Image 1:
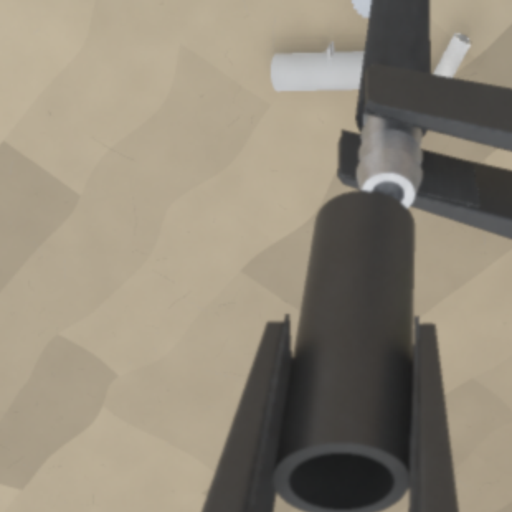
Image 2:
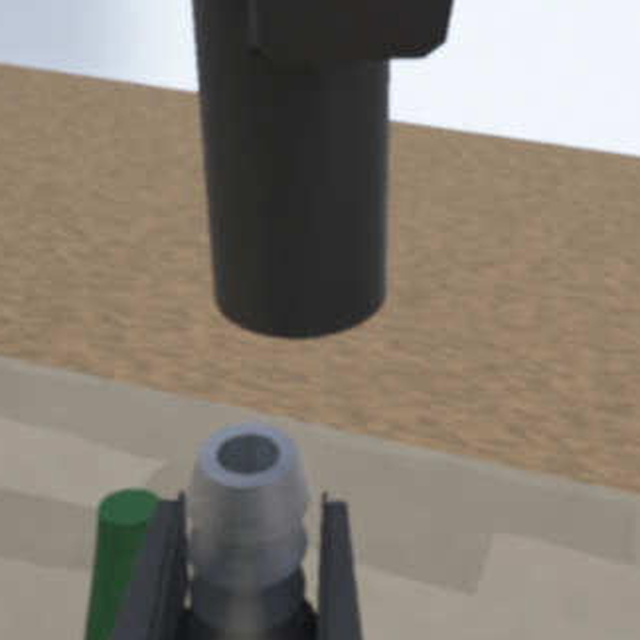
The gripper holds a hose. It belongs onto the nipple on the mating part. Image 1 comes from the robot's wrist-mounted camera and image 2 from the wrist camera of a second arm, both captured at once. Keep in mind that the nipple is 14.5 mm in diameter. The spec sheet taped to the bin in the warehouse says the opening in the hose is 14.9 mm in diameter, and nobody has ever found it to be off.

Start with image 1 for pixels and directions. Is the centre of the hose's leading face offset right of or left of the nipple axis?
Left

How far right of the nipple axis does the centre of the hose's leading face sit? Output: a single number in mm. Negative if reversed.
-4.0

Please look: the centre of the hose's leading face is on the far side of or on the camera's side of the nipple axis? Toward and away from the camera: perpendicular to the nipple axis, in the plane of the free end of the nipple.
Camera's side

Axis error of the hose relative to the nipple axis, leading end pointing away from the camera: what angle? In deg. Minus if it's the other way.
-3.1

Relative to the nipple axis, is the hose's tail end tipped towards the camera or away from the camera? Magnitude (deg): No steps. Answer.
Away, 3.1 degrees

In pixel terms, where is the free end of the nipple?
(388, 194)

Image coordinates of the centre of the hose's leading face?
(365, 226)

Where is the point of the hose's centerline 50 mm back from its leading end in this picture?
(342, 474)

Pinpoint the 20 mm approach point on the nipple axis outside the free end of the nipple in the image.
(383, 259)

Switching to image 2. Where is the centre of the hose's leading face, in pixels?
(301, 292)

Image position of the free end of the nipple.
(248, 453)

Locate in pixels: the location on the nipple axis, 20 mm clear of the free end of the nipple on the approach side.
(248, 305)

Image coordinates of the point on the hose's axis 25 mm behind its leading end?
(295, 80)

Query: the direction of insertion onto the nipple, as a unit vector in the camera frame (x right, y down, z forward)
[-0.09, 0.89, 0.45]

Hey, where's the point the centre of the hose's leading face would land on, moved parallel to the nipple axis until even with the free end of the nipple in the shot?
(297, 423)

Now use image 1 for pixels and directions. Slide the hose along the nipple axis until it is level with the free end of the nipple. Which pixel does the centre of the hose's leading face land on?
(371, 168)

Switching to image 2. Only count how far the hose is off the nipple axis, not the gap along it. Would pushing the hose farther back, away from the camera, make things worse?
Yes

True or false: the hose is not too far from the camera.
False
